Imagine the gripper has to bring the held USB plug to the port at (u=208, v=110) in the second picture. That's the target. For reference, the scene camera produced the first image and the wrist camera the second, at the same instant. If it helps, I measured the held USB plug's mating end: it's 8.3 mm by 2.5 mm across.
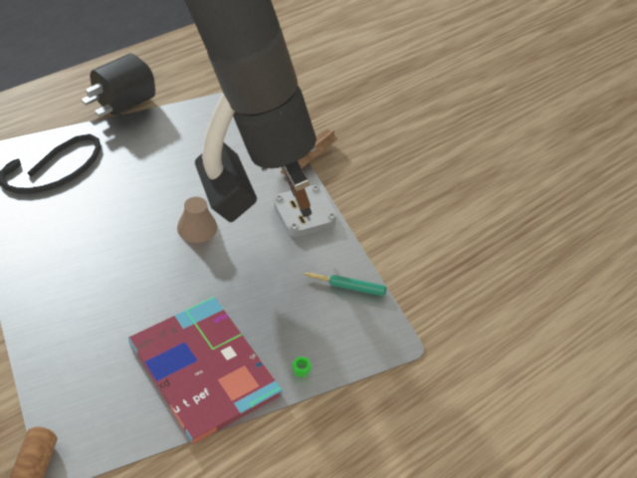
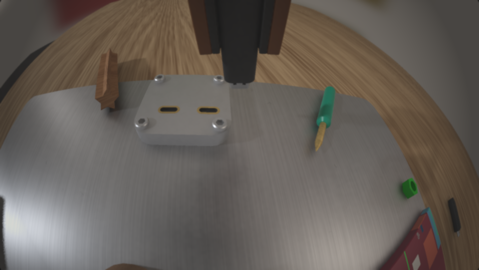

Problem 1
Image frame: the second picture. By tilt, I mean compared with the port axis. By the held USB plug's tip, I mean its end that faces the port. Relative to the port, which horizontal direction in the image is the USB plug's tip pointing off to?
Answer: Right
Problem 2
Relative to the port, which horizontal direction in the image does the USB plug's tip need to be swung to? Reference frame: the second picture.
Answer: Left
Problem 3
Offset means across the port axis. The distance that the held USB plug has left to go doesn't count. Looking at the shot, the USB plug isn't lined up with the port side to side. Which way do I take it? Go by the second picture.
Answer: Left
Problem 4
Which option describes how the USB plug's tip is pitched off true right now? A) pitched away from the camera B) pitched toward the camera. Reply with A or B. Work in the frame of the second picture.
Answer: A
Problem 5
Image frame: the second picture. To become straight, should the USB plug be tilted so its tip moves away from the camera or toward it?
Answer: It should be tilted so its tip moves toward the camera.
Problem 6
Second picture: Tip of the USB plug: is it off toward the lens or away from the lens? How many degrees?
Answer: Away from the lens, 16°
